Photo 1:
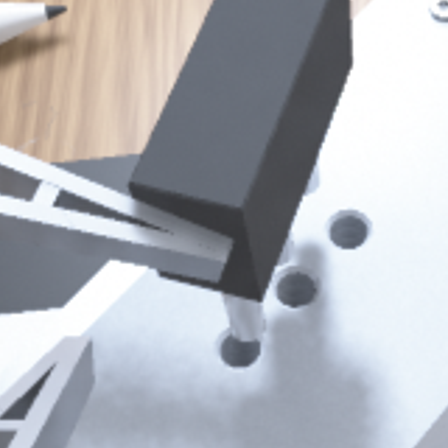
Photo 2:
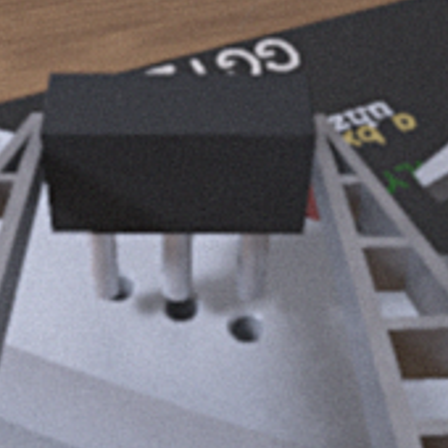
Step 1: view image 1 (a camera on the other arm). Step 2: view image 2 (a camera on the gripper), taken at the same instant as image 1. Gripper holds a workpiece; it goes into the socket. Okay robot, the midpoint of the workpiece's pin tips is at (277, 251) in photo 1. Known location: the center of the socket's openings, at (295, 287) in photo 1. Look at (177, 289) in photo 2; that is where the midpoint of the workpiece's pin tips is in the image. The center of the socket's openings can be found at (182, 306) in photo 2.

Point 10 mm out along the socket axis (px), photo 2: (182, 269)
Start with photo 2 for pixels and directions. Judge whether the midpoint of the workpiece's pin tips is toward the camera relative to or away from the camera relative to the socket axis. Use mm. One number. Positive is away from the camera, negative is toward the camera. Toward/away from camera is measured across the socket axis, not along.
-2.3
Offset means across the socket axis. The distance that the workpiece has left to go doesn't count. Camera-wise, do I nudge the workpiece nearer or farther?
farther
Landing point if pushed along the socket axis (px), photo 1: (282, 278)
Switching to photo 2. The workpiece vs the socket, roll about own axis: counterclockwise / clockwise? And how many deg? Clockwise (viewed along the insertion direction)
Counterclockwise, 22 degrees
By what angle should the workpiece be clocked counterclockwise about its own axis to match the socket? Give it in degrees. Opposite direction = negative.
-22
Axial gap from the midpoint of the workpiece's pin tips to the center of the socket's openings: 7.5 mm
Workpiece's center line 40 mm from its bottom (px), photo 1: (243, 69)
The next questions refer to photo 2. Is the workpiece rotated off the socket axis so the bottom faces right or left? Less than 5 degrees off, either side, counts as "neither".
neither
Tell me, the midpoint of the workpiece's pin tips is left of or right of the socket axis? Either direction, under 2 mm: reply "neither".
neither
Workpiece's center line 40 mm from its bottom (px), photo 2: (178, 107)
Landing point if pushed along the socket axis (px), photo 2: (177, 316)
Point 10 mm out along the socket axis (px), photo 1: (289, 251)
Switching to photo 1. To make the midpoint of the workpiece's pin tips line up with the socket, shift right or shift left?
Right
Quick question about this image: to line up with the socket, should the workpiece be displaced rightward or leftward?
It should be displaced rightward.
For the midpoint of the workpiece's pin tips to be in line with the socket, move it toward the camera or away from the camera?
Toward
